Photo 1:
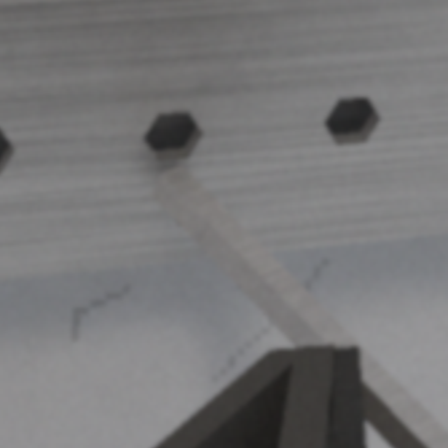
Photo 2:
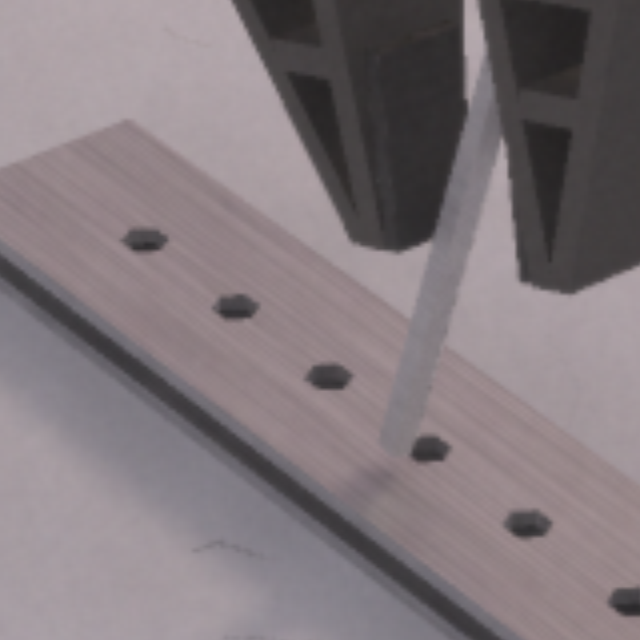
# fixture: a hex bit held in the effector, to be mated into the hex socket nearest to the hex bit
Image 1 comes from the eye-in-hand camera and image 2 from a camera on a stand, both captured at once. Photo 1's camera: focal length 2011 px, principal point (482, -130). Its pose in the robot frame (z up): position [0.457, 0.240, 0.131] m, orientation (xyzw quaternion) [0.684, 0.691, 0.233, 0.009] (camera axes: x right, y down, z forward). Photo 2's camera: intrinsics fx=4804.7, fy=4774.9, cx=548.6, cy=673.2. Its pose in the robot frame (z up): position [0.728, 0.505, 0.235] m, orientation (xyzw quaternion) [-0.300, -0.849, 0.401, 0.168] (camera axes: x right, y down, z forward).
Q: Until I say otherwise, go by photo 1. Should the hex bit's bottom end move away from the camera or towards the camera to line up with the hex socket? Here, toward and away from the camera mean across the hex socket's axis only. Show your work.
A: Photo 1: tip at (171, 185), hex socket at (173, 136)
Photo 2: tip at (396, 443), hex socket at (426, 448)
Let g be the gap along the axis, d the offset away from photo 1's camera, and s the offset to the right in photo 1
s ≈ -1.2 mm
In photo 1 it looks 3.1 mm out along the axis: 0.48 g + 0.88 d + 0.01 s = 3.1
In photo 2 it looks 0.4 mm out along the axis: 0.81 g - 0.5 d - 0.31 s = 0.4
Solving: g = 1.7 mm, d = 2.6 mm
Answer: towards

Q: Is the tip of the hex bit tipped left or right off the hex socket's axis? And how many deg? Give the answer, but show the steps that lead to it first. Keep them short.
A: Tip at (171, 185)
30 mm back along its center line: (413, 433)
If it were straight, that would be at (261, 441)
The difference has a component of 147.3 px right
At about 17.76 px/mm, that's 147.3 / 17.76 = 8.3 mm
Its tail end leans asin(8.3 / 30) = 16° that way, so its tip points left
Answer: left, 16 degrees

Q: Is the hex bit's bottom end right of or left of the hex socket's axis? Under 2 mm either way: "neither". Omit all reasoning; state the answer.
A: neither

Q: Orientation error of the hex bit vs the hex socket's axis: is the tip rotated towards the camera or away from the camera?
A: towards
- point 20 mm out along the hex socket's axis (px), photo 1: (228, 286)
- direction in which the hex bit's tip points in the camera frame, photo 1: [-0.58, -0.37, 0.72]
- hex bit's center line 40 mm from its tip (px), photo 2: (486, 123)
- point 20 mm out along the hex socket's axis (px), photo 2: (434, 244)
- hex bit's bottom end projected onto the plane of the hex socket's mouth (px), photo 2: (396, 459)
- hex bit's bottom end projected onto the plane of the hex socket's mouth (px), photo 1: (167, 174)

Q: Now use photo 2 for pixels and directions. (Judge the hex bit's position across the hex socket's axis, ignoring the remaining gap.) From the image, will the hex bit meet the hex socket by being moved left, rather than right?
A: No

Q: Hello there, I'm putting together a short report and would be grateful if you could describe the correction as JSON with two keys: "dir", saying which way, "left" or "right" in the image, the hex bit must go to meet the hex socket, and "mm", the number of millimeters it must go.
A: {"dir": "right", "mm": 2.5}
